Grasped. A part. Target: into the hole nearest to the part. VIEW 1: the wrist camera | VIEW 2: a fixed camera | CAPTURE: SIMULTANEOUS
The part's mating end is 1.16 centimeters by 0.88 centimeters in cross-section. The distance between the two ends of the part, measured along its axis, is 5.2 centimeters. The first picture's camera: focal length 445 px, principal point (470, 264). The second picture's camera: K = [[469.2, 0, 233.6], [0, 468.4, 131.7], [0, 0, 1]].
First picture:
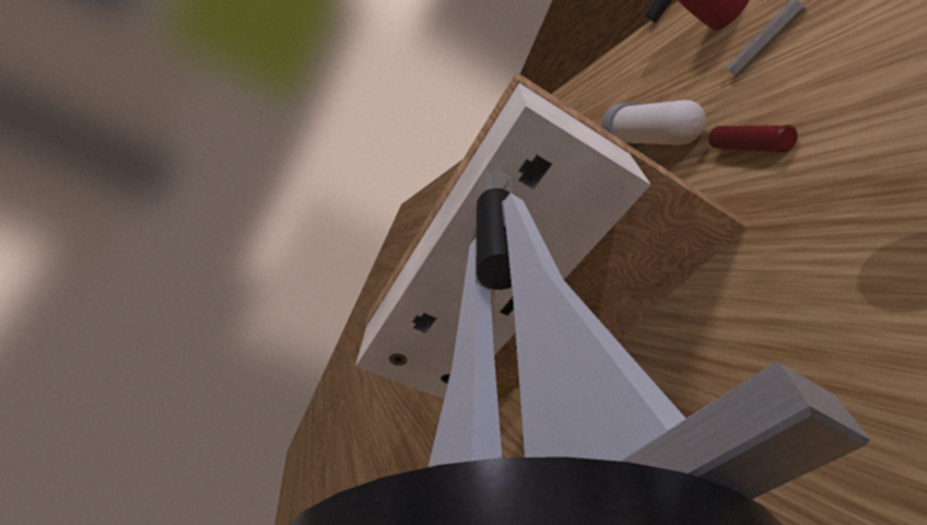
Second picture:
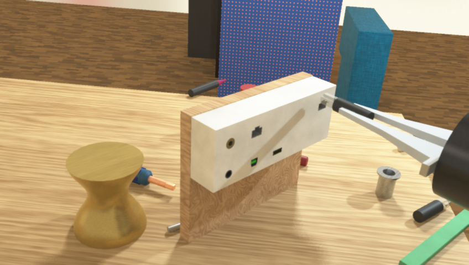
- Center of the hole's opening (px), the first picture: (535, 172)
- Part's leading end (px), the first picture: (494, 183)
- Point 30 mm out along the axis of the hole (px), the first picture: (544, 210)
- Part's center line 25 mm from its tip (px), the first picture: (496, 220)
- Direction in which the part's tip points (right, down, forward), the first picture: [0.01, -0.63, 0.78]
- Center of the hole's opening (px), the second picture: (322, 105)
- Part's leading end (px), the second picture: (324, 98)
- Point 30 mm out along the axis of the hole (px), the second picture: (347, 116)
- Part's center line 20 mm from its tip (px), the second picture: (340, 106)
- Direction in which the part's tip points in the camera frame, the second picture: [-0.66, -0.40, 0.64]
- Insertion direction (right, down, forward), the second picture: [-0.69, -0.37, 0.62]
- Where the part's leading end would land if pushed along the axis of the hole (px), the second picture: (318, 96)
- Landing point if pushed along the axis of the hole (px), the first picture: (494, 175)
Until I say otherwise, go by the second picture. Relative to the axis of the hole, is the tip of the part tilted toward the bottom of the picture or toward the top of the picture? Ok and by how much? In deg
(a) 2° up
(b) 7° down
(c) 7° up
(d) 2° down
a
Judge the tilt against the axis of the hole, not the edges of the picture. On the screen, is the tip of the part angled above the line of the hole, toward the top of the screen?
Yes
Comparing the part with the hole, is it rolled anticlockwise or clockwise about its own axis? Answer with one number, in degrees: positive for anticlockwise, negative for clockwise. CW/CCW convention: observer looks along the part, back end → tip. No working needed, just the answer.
-2
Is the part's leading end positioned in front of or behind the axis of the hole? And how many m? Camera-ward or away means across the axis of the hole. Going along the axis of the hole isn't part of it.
0.0140 m in front
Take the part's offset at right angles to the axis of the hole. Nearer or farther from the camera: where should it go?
farther
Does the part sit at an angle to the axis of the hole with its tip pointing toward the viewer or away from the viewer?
Away
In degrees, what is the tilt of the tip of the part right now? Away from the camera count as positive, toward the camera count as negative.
+2°
